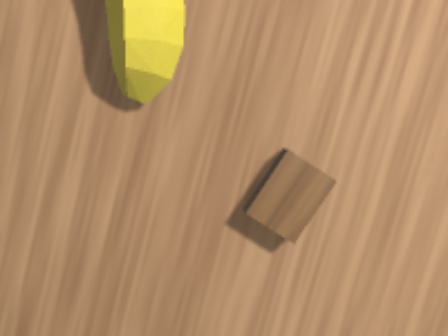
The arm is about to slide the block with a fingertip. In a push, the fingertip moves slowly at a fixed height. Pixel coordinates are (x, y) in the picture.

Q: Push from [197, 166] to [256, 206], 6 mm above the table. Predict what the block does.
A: It slides, and turns counterclockwise by about 15° (seen from above).
